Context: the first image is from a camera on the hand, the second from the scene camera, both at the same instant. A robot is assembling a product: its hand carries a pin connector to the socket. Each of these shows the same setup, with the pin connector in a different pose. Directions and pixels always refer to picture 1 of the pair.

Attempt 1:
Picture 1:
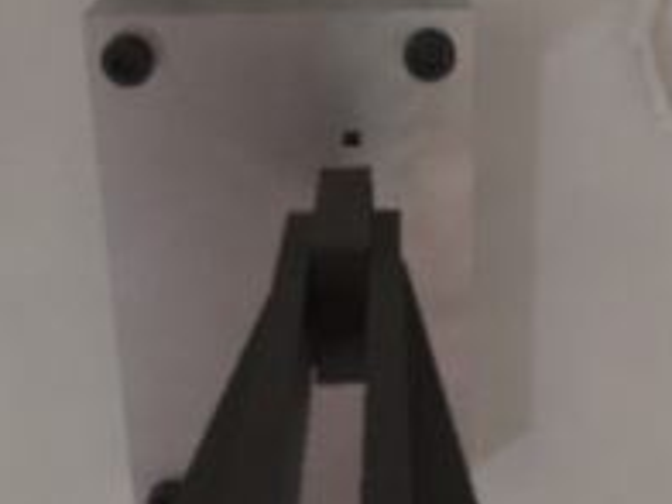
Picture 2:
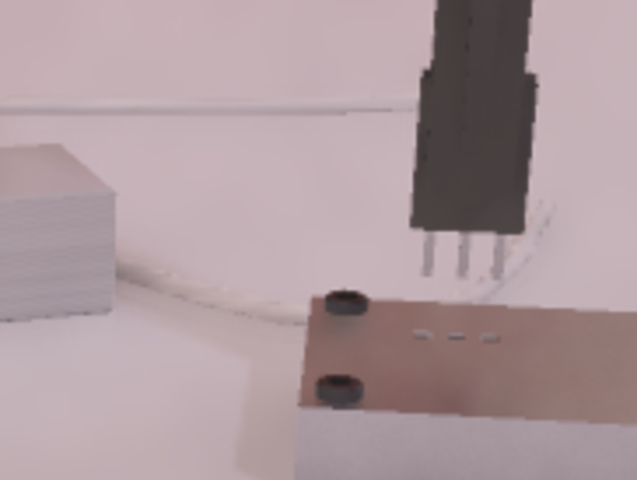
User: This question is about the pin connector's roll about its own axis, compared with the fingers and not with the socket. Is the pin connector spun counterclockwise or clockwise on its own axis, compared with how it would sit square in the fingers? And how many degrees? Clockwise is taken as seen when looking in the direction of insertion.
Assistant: 0°
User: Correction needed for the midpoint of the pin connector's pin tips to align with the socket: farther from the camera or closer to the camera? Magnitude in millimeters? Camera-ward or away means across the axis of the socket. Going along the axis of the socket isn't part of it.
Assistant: 0 mm
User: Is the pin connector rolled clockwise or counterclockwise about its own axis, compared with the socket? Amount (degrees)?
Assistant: 0°
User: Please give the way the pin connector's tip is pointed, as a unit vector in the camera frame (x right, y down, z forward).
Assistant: [0.01, -0.36, 0.93]

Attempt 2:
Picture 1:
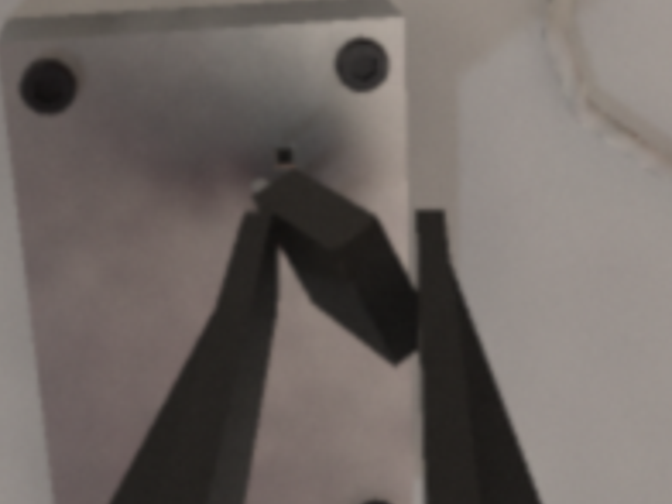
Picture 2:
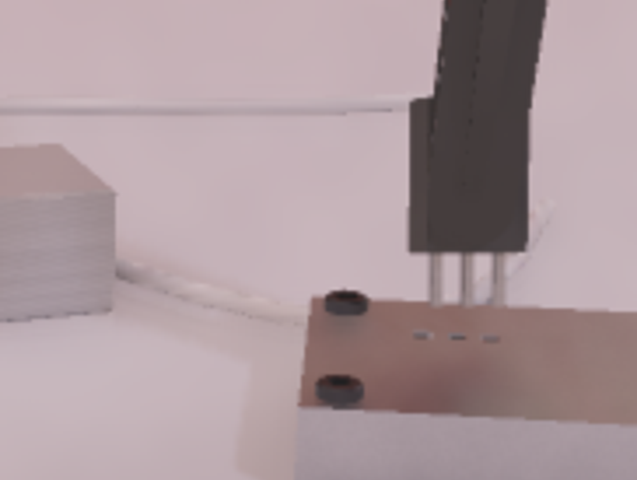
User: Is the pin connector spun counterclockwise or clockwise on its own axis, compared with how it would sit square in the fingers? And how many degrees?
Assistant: counterclockwise, 26°
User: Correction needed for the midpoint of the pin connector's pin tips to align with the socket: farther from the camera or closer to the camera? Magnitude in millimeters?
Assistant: closer, 1 mm
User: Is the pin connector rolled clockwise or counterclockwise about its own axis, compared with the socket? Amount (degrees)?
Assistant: counterclockwise, 25°
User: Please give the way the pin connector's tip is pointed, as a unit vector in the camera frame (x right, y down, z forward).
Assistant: [-0.46, -0.23, 0.86]

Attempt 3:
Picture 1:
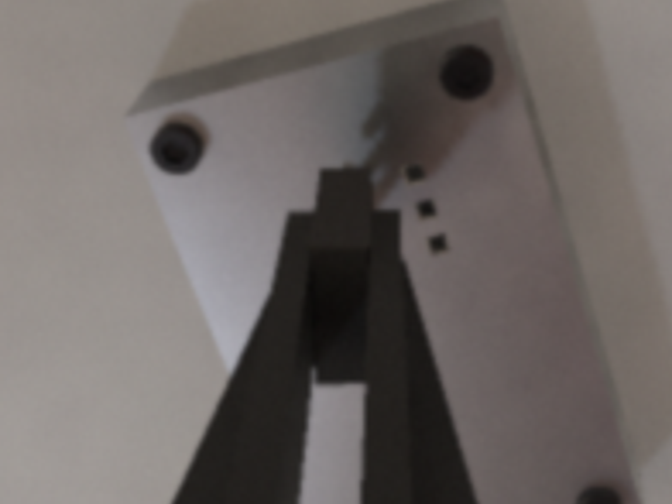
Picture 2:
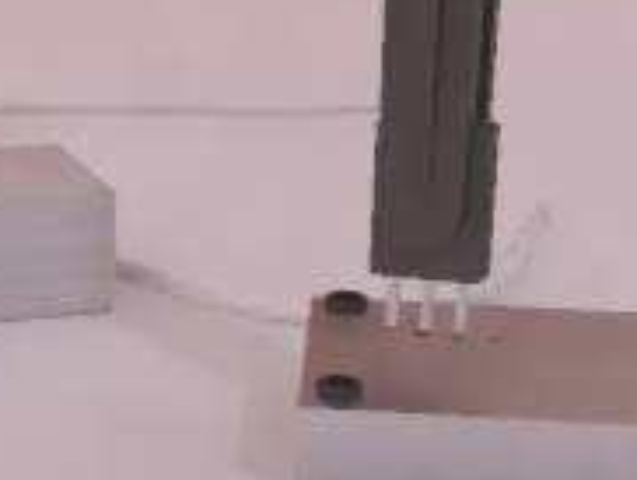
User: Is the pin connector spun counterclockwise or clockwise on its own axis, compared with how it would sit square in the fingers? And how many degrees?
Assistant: 0°
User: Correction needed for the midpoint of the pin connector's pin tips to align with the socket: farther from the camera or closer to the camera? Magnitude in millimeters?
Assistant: 0 mm
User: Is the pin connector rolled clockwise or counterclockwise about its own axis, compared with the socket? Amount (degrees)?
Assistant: clockwise, 16°
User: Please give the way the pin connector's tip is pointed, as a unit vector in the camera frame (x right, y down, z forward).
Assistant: [0.01, -0.36, 0.93]
